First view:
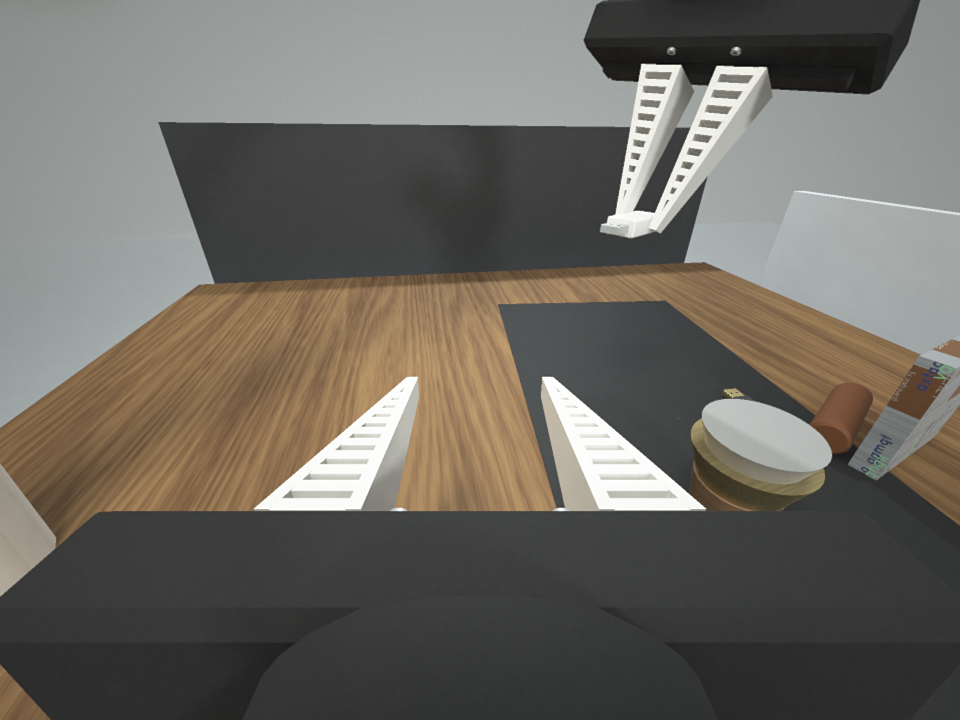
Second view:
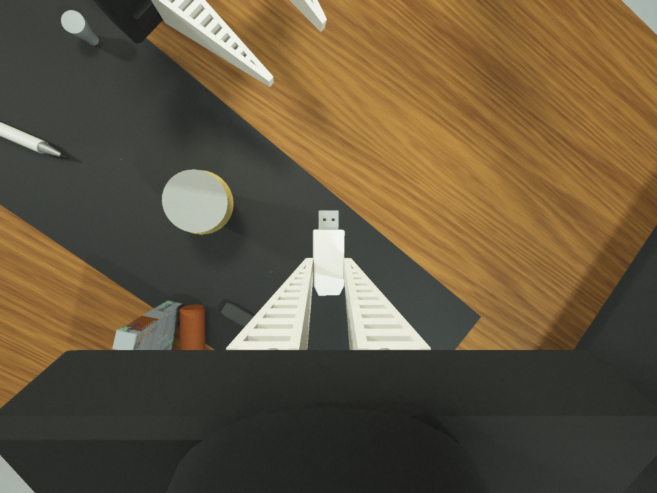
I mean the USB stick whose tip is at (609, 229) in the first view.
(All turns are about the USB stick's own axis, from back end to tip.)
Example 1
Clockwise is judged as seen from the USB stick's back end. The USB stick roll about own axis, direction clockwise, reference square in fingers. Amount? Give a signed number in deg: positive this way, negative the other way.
6
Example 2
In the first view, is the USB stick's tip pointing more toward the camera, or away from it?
toward
